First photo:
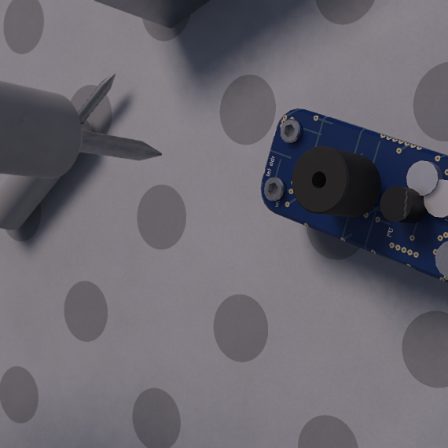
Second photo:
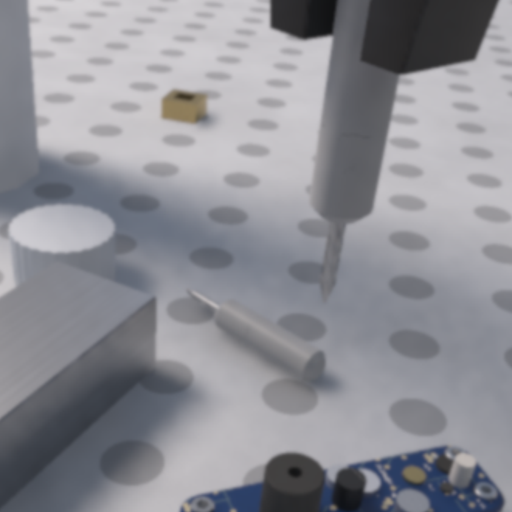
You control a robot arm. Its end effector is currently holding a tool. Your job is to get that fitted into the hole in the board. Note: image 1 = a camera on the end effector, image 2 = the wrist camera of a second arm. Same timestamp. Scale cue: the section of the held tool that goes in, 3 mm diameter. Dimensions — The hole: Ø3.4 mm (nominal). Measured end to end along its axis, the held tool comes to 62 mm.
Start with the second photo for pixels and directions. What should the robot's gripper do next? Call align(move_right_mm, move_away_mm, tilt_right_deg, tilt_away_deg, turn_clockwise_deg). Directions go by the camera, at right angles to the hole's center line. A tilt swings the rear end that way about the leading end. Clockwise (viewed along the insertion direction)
align(-0.1, 0.1, 0, 0, 0)
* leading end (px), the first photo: x=160, y=154
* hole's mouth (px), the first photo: x=318, y=179
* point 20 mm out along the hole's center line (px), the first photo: x=258, y=169
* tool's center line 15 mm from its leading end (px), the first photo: x=83, y=141
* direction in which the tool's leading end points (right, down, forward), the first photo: [0.45, -0.04, 0.89]
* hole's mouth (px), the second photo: x=295, y=472
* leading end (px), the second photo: x=324, y=302
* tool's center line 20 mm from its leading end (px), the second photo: x=340, y=205
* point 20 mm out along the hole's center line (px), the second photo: x=306, y=403
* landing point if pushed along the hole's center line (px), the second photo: x=295, y=472
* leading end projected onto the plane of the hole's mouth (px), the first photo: x=319, y=180
